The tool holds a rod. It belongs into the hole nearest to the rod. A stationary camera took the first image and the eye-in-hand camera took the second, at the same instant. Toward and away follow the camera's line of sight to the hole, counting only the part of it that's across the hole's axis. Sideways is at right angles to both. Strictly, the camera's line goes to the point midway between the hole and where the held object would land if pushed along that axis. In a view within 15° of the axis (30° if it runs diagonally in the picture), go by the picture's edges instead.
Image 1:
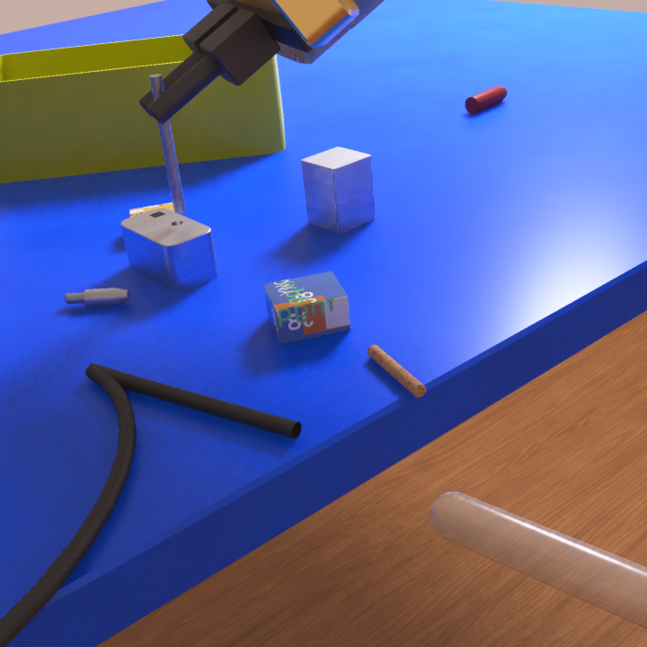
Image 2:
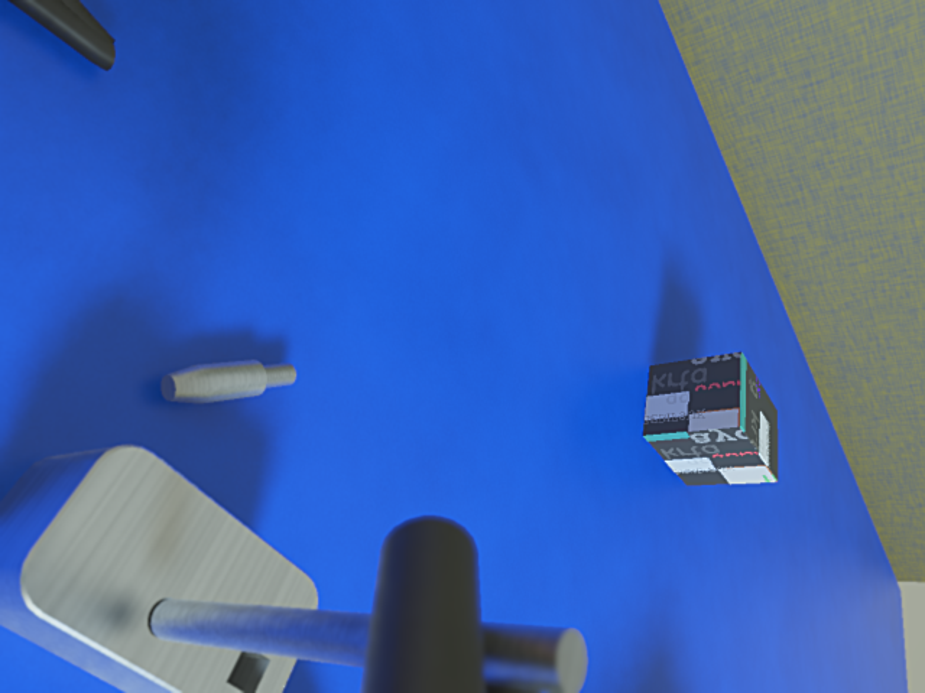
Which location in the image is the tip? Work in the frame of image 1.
(180, 211)
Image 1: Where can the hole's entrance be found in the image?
(176, 223)
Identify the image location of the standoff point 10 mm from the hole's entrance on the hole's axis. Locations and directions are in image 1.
(173, 205)
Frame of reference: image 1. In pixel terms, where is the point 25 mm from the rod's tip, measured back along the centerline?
(172, 166)
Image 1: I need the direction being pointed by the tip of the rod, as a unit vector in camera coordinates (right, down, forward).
[0.10, 0.88, 0.47]
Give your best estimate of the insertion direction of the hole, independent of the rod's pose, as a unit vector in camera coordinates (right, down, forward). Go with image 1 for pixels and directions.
[0.10, 0.88, 0.47]
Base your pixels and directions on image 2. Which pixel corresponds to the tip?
(169, 619)
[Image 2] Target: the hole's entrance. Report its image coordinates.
(165, 617)
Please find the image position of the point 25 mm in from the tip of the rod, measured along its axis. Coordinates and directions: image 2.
(271, 629)
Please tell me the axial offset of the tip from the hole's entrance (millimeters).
7.3
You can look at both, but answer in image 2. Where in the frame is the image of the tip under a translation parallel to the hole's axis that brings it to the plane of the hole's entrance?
(144, 616)
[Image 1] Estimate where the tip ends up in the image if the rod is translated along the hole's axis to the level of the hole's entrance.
(182, 223)
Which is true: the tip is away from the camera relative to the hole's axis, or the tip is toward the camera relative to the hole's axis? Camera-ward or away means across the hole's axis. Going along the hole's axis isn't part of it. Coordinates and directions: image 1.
toward
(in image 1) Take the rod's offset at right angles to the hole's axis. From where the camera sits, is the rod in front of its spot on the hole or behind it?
in front
